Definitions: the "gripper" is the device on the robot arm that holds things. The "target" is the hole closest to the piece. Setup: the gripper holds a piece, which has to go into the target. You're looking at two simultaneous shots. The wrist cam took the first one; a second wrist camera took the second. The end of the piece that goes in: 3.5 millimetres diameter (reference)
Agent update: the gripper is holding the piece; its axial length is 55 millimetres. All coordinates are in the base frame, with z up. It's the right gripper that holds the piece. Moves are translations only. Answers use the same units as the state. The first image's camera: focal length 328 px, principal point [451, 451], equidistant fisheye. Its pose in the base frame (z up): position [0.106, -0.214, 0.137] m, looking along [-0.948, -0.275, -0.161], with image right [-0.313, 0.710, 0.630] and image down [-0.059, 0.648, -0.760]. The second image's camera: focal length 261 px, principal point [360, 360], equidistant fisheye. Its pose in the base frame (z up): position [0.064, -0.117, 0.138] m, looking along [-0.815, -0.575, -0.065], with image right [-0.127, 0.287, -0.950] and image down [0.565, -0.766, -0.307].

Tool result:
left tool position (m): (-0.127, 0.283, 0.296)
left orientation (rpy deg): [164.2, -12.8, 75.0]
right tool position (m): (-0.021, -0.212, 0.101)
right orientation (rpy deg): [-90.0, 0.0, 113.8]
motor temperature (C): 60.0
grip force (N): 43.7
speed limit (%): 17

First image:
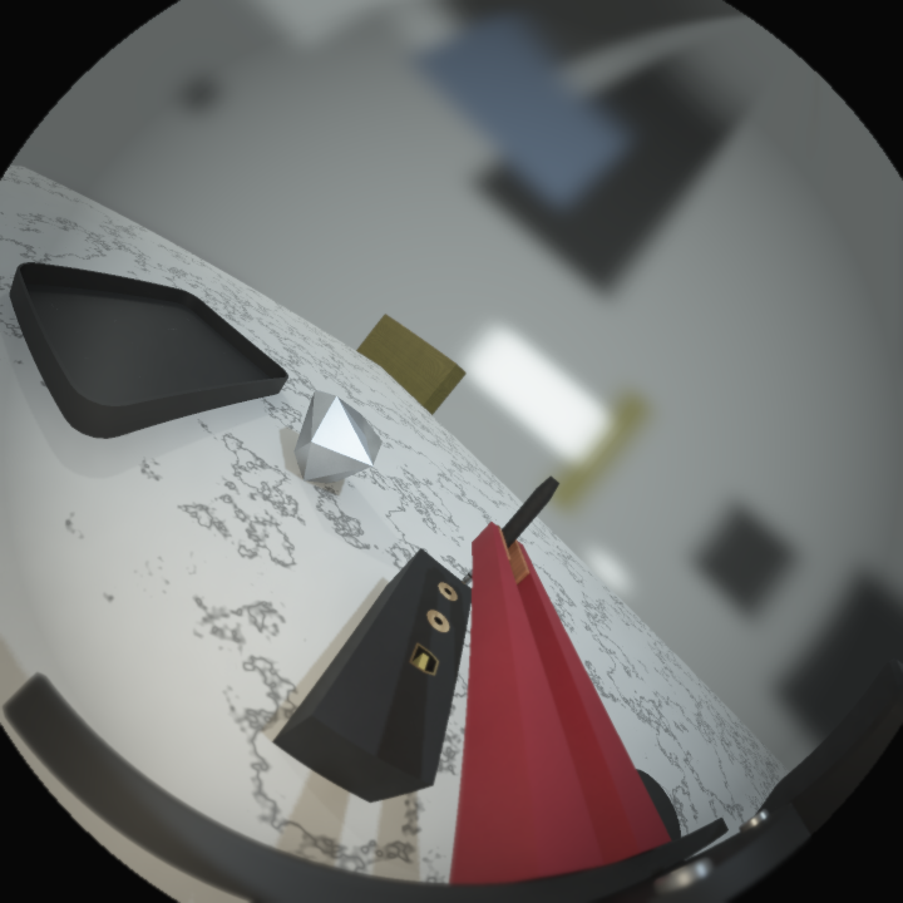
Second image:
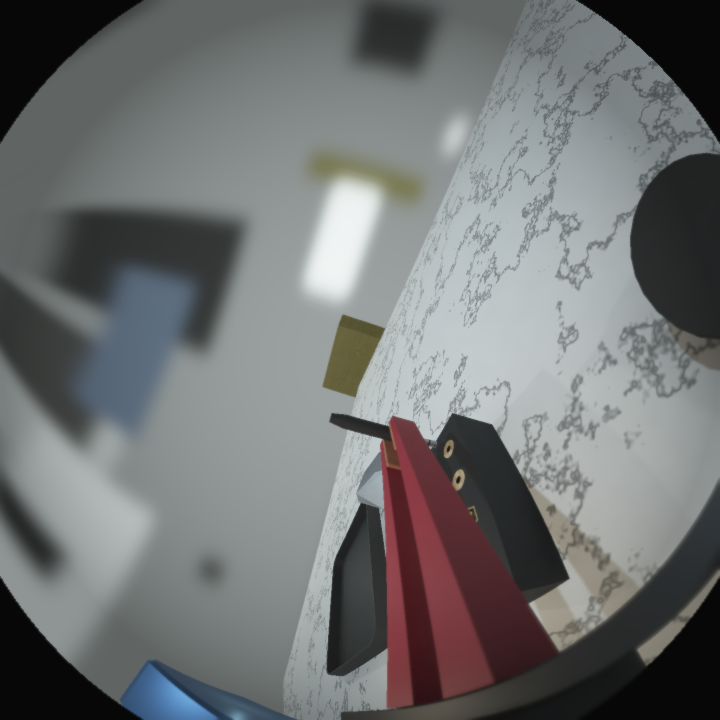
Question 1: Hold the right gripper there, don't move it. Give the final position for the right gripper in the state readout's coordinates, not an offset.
(-0.021, -0.212, 0.101)
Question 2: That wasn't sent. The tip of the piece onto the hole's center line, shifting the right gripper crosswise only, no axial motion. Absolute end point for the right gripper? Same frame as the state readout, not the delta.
(-0.022, -0.214, 0.101)
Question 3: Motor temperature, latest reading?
60.0 C
